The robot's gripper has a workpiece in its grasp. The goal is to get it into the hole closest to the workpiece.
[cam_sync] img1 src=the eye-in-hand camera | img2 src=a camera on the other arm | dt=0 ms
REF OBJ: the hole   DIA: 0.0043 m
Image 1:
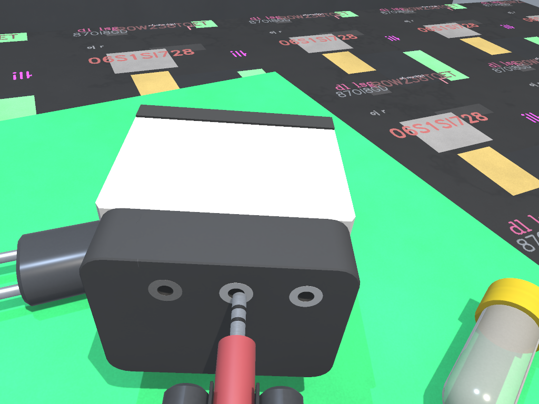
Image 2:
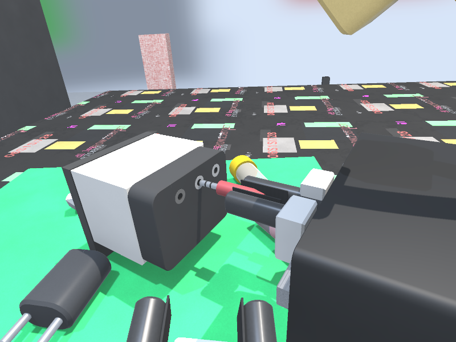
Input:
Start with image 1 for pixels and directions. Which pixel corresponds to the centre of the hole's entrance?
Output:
(236, 293)

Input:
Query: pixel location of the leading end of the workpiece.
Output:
(239, 294)

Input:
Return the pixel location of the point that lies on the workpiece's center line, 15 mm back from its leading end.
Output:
(236, 349)

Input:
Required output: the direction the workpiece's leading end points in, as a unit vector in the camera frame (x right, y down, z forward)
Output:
[-0.01, -0.64, 0.77]

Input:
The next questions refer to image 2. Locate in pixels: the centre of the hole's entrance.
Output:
(199, 182)

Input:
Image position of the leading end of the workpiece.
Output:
(200, 182)

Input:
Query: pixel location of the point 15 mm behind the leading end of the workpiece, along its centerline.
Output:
(221, 187)

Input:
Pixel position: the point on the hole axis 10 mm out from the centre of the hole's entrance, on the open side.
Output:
(213, 186)

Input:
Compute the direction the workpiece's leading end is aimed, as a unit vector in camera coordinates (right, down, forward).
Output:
[-0.85, -0.20, 0.49]

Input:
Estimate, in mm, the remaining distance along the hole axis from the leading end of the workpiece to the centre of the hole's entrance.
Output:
0.2 mm

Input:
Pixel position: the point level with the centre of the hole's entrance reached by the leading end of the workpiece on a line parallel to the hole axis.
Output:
(200, 182)

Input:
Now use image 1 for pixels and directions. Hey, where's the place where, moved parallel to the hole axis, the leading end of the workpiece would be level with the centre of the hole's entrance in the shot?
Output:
(239, 294)

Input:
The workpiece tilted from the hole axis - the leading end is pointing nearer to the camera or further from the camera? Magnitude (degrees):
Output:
0°

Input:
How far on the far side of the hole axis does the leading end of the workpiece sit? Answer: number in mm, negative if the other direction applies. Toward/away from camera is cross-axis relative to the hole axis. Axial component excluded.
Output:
0.3

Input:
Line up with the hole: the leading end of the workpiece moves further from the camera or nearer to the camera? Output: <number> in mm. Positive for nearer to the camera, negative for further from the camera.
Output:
0.3

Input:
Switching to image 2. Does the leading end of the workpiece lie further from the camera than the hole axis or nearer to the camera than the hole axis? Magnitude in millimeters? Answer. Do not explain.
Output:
0.9 mm further

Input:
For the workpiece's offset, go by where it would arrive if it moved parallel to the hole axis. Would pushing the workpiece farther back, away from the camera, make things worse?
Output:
Yes
